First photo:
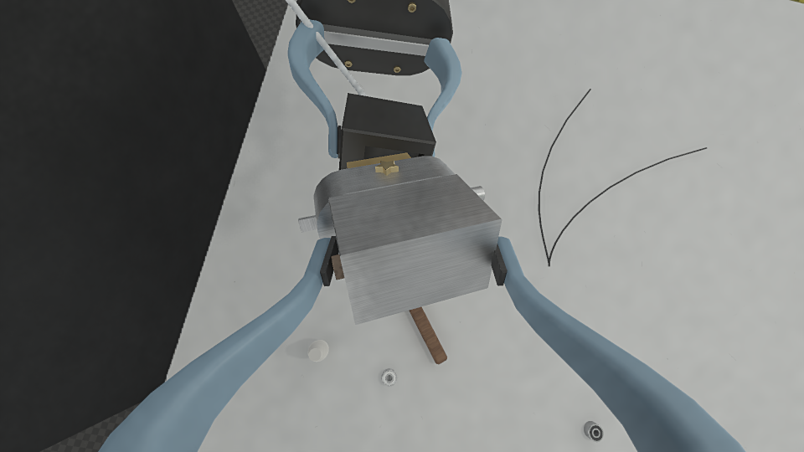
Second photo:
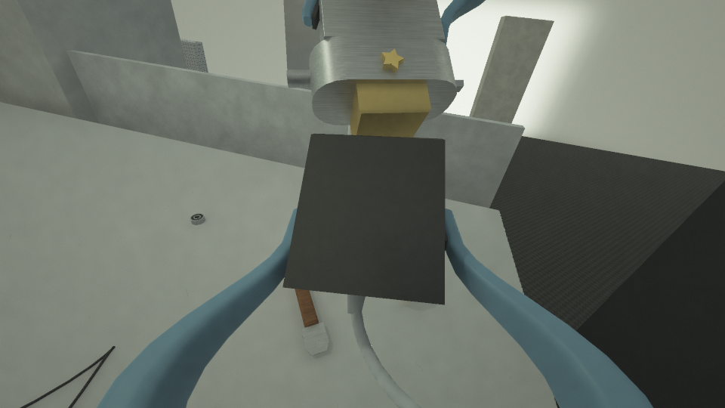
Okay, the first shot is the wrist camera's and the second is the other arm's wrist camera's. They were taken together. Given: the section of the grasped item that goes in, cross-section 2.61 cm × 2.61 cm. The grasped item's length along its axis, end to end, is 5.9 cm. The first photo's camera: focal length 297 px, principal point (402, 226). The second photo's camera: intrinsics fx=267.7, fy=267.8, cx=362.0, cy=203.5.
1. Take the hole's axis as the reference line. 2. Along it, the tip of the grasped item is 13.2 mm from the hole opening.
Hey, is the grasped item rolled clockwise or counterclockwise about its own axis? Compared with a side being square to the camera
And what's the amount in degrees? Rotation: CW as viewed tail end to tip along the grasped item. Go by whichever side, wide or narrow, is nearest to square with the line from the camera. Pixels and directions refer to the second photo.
counterclockwise, 17 degrees
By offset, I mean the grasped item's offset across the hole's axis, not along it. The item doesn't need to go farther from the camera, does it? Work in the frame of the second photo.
Yes, it does.
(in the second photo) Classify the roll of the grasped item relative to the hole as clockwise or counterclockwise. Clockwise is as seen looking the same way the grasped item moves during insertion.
counterclockwise
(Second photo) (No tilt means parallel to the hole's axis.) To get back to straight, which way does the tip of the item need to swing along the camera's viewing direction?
Toward the camera
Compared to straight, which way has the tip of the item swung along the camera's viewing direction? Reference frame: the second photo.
Away from the camera
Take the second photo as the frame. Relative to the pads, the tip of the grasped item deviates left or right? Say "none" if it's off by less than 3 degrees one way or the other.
right
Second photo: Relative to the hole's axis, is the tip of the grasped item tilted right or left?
right
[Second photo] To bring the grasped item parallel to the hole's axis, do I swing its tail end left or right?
right
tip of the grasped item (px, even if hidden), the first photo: (379, 183)
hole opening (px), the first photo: (390, 176)
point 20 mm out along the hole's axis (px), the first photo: (392, 199)
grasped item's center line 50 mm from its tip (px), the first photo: (415, 255)
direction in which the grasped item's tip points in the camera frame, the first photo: [-0.29, -0.57, 0.77]
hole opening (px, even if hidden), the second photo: (369, 163)
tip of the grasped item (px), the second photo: (388, 130)
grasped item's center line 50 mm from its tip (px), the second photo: (373, 27)
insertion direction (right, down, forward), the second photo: [-0.10, 0.94, -0.31]
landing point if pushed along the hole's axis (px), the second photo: (385, 160)
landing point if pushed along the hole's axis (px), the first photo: (378, 168)
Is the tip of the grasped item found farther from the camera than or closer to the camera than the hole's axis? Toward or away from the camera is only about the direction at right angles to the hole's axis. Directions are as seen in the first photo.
closer
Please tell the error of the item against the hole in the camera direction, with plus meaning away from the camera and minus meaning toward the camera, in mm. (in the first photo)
-5 mm
